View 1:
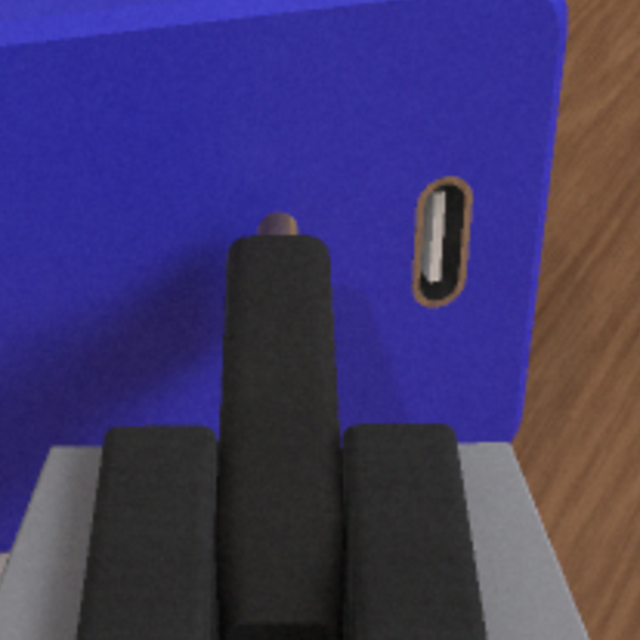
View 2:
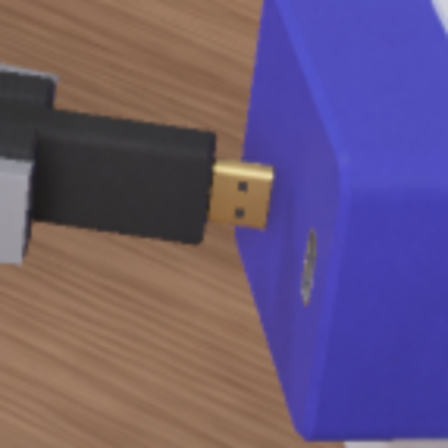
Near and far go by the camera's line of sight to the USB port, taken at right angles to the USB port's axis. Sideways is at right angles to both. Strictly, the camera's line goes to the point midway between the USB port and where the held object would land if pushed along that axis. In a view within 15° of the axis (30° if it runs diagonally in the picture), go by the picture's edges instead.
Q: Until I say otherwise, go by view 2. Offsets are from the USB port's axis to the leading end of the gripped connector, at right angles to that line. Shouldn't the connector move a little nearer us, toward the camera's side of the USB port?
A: Yes

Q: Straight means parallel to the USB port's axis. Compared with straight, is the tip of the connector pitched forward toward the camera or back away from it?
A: The tip is pitched forward toward the camera.

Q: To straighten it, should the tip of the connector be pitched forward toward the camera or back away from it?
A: The tip should be pitched back away from the camera.

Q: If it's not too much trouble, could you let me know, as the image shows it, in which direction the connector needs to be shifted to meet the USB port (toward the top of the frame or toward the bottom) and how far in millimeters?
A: Toward the bottom of the frame, 7.7 mm

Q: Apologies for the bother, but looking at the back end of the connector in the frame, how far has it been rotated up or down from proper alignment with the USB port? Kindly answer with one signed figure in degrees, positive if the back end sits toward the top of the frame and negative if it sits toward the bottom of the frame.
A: +9°

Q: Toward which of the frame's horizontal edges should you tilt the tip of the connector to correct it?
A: Toward the top edge

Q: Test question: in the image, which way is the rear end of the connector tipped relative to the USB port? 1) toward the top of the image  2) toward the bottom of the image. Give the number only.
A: 1
